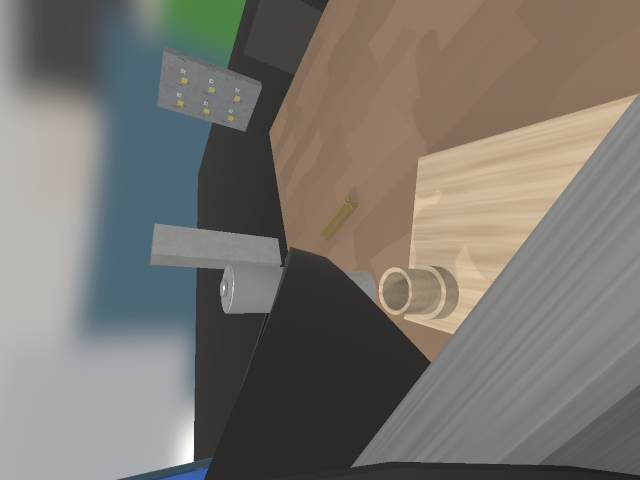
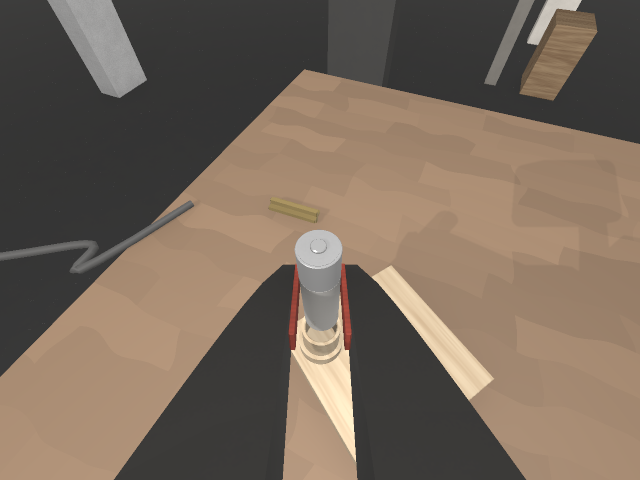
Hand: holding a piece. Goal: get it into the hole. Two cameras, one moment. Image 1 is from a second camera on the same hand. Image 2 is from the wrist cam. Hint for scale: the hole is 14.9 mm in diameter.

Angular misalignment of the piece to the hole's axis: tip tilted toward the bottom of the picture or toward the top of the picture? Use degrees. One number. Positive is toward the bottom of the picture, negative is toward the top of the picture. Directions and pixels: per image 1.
-1

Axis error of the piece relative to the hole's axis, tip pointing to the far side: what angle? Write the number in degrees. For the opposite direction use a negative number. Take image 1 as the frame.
-1
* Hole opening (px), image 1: x=394, y=290
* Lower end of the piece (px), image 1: x=364, y=291
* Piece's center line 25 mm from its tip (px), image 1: x=303, y=289
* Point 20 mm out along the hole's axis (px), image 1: x=353, y=289
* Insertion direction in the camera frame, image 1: [0.86, 0.10, 0.49]
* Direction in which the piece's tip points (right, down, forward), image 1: [0.87, 0.09, 0.48]
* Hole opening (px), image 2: x=321, y=325
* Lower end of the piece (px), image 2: x=321, y=315
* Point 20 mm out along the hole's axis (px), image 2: x=321, y=308
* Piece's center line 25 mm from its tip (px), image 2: x=320, y=287
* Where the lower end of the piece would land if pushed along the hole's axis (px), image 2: x=321, y=328
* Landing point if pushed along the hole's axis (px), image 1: x=396, y=292

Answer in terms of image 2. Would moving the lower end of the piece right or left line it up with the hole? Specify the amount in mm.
Left, 0.2 mm
